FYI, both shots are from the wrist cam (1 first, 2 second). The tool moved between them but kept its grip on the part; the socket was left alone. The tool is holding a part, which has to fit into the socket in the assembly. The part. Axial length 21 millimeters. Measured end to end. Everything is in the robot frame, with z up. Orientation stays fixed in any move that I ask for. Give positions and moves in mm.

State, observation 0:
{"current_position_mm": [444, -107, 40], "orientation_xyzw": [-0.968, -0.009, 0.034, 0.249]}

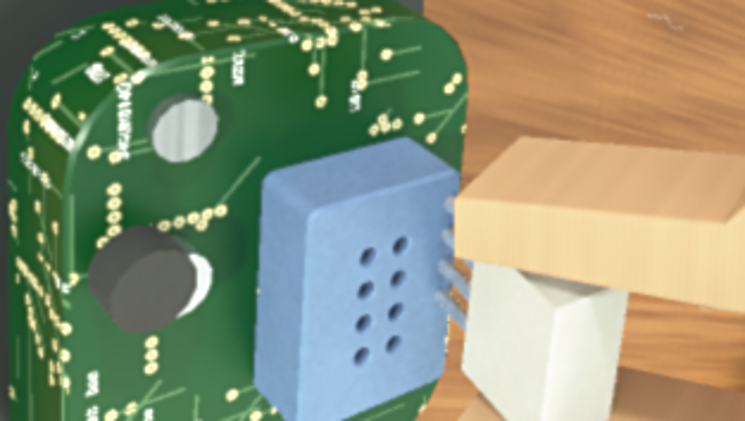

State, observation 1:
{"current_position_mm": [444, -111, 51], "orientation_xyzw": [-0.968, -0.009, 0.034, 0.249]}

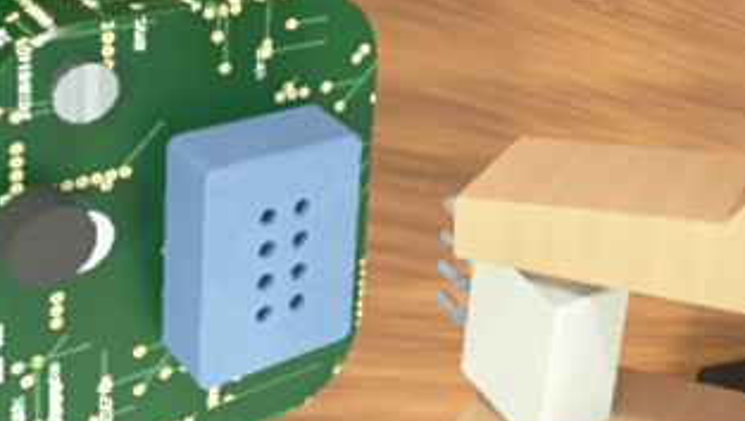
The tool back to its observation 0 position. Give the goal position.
[444, -107, 40]
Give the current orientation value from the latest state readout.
[-0.968, -0.009, 0.034, 0.249]
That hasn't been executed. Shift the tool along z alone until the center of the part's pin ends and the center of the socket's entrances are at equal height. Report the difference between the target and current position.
[0, 0, -12]
